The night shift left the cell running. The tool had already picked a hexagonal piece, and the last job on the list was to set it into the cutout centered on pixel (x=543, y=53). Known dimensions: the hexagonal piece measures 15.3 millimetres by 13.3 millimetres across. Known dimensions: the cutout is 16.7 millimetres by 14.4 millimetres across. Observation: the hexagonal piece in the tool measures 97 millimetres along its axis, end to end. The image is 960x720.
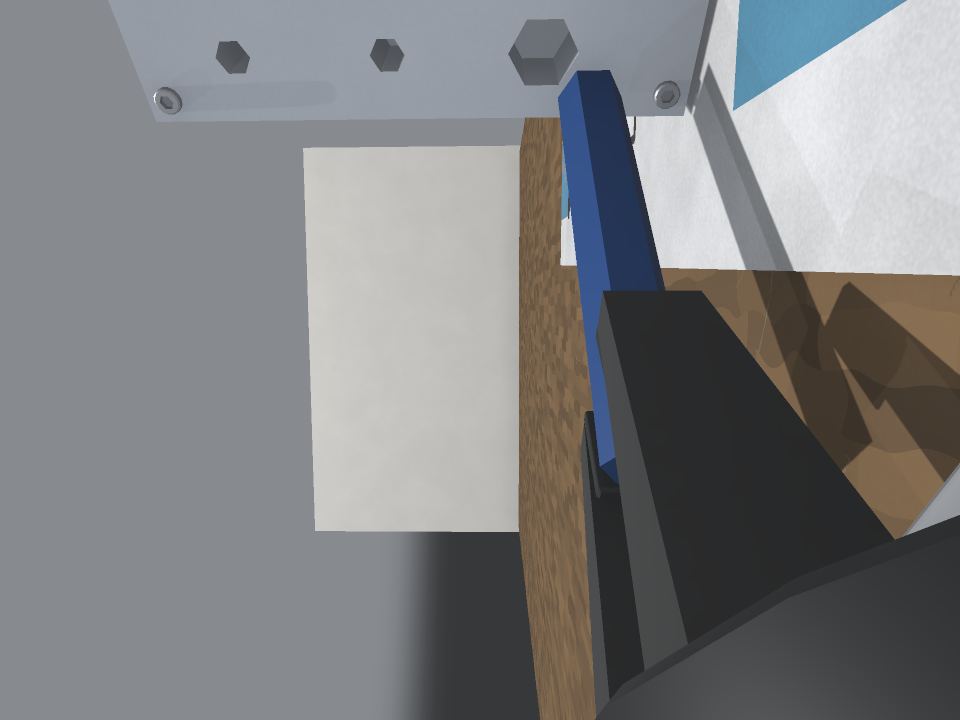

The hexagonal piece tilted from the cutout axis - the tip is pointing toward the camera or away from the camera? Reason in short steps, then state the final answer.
Tip at (589, 97)
50 mm back along its center line: (614, 241)
If it were straight, that would be at (621, 203)
The difference has a component of 36.1 px away from the camera
At about 4.54 px/mm, that's 36.1 / 4.54 = 8.0 mm
Its rear end leans asin(8.0 / 50) = 9° that way, so its tip points toward the camera
Final answer: toward
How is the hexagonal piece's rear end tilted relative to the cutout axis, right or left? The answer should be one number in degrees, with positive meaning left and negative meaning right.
3
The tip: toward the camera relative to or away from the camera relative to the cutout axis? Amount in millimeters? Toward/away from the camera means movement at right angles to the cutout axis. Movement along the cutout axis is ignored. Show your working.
Tip at (589, 97), cutout at (543, 53)
Gap along the axis ≈ 3.6 mm
Pushed straight in, it lands at (587, 91)
Its miss has a component of 51.1 px away from the camera
Scale that way ≈ 4.25 px/mm
Offset = 51.1 / 4.25 = 12.0 mm
Final answer: 12.0 mm away
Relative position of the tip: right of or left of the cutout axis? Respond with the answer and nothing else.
right
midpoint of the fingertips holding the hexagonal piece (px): (632, 374)
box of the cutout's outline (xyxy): [510, 19, 577, 85]
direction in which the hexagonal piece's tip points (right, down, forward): [0.01, -0.81, 0.59]
